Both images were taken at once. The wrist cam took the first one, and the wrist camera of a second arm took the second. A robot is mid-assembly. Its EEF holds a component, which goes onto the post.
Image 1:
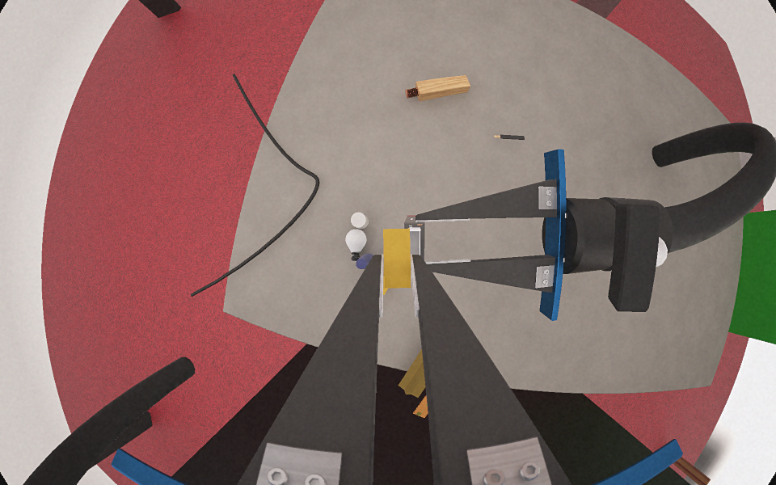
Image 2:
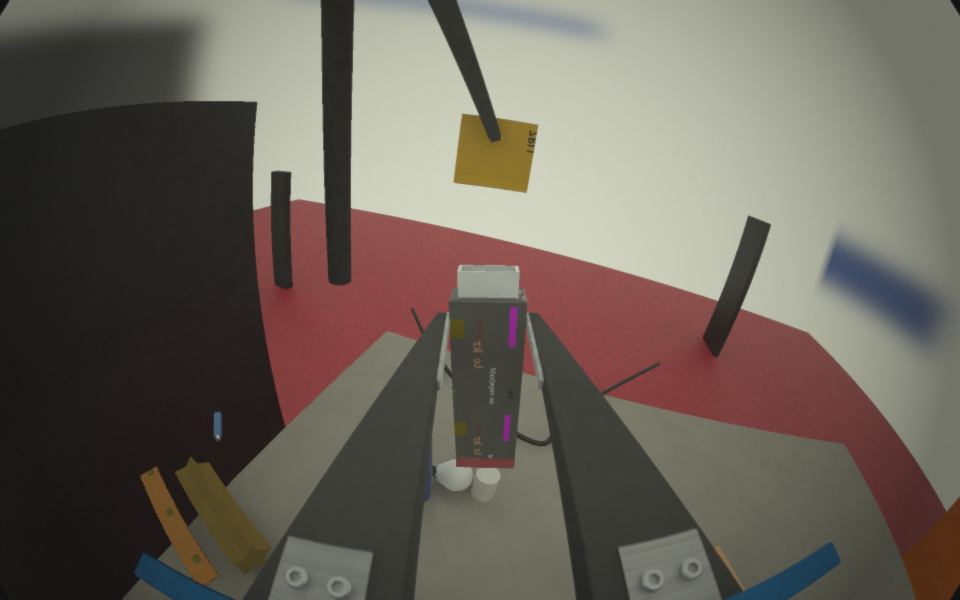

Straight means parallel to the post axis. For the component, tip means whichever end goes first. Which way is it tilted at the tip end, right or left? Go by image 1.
left

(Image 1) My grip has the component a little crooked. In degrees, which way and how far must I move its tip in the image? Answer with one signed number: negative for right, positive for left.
-5°

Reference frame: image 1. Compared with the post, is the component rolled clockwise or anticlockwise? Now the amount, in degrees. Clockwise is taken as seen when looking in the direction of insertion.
anticlockwise, 1 degree

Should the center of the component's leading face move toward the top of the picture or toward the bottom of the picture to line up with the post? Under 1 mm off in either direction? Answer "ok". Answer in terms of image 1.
ok

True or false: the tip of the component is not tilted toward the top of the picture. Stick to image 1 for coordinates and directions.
True

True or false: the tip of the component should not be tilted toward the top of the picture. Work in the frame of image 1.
False

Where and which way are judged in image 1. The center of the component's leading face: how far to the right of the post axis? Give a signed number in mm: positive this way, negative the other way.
-9.8

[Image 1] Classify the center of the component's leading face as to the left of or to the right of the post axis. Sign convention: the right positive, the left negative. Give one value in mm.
-9.8
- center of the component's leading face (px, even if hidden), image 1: (396, 255)
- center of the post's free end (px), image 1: (414, 246)
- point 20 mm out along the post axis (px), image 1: (414, 252)
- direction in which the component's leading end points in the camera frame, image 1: [0.01, -0.02, 1.00]
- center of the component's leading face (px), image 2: (490, 185)
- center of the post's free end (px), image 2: (488, 268)
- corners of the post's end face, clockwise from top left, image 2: (459, 265), (518, 266), (519, 272), (457, 271)
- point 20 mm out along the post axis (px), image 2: (489, 213)
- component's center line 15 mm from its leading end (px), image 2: (495, 145)
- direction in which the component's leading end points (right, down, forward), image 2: [-0.13, 0.88, 0.46]
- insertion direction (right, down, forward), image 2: [0.00, 0.92, 0.39]
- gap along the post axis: 29.4 mm
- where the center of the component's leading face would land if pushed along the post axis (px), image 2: (489, 260)
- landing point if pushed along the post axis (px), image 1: (399, 246)

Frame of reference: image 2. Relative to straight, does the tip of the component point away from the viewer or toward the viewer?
away
